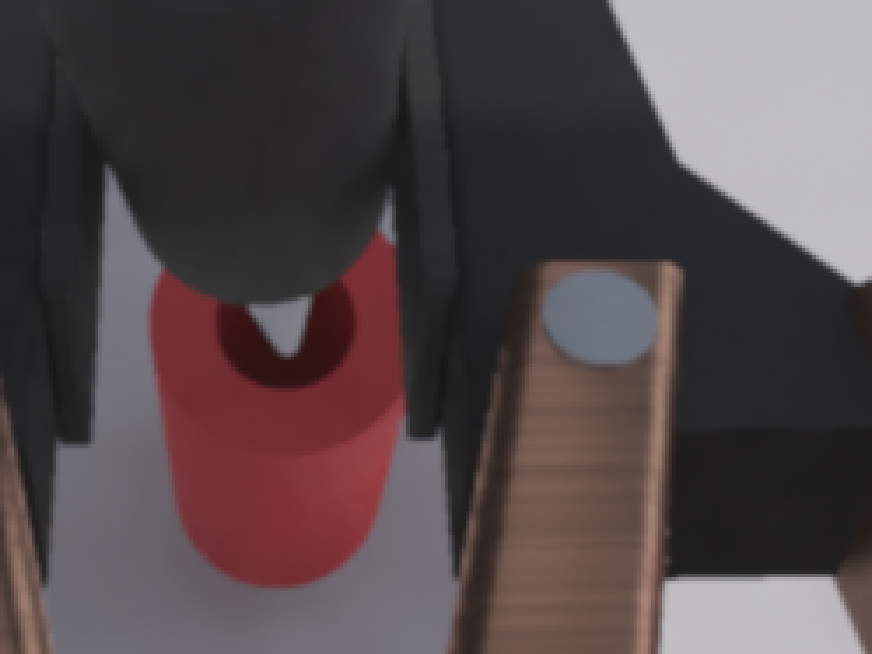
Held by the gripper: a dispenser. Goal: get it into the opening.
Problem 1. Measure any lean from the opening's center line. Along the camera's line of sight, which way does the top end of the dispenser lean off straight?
Toward the camera

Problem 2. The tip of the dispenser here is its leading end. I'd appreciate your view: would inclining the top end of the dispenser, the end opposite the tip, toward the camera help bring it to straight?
No

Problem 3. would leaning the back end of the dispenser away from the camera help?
yes

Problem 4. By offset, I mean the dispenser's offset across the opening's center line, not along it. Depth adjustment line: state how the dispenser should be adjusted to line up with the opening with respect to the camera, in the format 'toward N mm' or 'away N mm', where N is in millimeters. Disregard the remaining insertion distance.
away 2.5 mm

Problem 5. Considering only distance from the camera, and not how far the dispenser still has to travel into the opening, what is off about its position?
It is too close to the camera

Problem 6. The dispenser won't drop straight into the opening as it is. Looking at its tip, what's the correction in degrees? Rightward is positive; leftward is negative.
-2°
